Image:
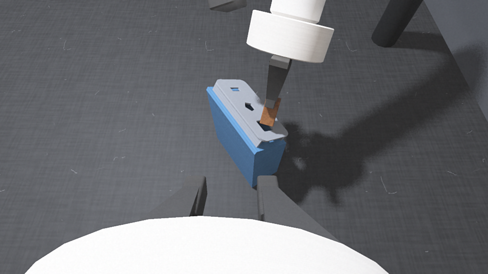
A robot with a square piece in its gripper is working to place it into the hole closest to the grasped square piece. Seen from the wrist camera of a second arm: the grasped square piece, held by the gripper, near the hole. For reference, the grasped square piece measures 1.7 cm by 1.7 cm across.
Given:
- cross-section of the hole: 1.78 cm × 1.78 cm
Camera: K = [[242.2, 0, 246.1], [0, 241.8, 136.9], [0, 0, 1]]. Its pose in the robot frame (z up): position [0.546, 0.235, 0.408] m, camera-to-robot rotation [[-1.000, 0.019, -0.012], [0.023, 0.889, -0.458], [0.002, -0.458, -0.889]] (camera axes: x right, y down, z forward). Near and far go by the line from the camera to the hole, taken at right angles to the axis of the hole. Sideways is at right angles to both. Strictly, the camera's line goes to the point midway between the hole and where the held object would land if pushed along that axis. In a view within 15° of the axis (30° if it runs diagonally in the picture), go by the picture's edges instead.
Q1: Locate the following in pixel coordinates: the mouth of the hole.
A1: [265, 125]
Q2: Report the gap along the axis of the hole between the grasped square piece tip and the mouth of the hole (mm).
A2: 5
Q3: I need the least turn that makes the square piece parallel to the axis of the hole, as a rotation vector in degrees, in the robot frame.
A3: [-13, -11, -11]
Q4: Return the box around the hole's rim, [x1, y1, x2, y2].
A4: [256, 119, 273, 131]
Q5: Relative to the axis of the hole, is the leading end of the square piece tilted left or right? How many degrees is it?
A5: 19.6° right
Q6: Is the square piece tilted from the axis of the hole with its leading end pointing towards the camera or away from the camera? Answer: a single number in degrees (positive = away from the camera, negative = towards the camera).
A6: -7.0
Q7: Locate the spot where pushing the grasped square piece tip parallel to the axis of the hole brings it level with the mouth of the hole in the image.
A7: [264, 125]
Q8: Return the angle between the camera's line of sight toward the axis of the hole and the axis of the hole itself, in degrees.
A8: 58.1
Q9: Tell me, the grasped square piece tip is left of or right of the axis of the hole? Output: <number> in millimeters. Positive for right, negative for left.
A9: 0
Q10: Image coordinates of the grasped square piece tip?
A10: [267, 122]
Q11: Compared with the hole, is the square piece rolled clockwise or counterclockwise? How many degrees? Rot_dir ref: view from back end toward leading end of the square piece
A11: Hard to tell from this view: probably between 18.0° counterclockwise and 51.0° counterclockwise. I'd look again from closer, or from another side.
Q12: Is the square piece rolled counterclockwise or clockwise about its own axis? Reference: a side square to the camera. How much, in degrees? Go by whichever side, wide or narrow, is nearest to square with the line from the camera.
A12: Unclear from this view: probably between 30.0° clockwise and 3.0° counterclockwise. I'd look again from closer, or from another side.
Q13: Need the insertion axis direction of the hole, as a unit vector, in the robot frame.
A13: [0.47, 0.30, -0.83]
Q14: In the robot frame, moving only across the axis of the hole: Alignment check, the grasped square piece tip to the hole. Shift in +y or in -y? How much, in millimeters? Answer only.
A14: 0 mm
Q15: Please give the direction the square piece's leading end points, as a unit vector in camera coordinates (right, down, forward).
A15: [-0.21, 0.86, 0.46]
